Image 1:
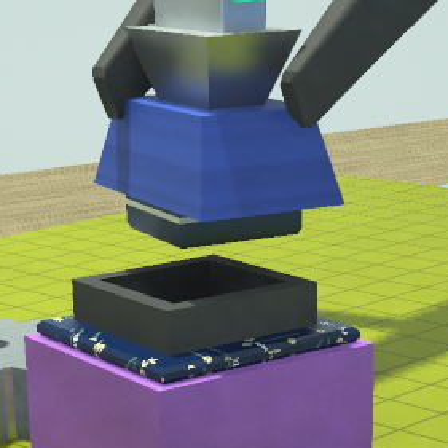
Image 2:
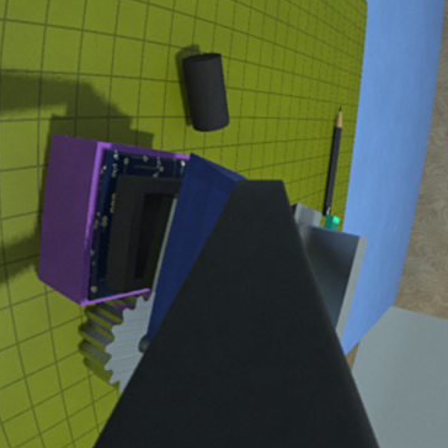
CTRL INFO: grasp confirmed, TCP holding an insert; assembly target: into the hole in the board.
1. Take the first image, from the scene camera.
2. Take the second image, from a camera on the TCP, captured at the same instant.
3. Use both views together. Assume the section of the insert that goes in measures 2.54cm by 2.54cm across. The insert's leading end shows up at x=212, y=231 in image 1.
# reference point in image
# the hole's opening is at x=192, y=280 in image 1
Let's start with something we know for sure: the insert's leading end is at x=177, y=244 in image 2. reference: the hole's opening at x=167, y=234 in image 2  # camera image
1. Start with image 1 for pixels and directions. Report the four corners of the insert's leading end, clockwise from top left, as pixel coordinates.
x=131, y=228, x=240, y=214, x=297, y=234, x=182, y=248
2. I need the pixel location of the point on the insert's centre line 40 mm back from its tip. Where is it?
x=208, y=16
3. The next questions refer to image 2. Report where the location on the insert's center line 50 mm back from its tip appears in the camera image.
x=337, y=293
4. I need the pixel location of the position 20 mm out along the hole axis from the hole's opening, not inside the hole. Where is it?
x=218, y=250
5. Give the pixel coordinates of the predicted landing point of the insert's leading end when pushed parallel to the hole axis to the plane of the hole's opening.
x=156, y=237
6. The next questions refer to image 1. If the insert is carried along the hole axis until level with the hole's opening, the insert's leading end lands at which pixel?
x=213, y=276
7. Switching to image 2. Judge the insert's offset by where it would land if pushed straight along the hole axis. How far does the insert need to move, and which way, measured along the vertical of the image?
1.9 mm toward the top
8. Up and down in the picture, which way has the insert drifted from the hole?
Down
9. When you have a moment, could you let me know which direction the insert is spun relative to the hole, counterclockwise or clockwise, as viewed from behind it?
Clockwise
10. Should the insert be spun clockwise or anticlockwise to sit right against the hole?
anticlockwise
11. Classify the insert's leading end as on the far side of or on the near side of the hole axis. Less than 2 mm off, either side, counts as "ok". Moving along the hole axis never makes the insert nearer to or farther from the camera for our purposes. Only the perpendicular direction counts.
near side
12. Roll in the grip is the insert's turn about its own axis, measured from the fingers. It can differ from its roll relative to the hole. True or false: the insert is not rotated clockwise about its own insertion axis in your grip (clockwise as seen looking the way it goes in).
False
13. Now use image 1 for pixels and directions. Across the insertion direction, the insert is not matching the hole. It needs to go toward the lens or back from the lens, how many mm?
Toward the lens, 3.4 mm.
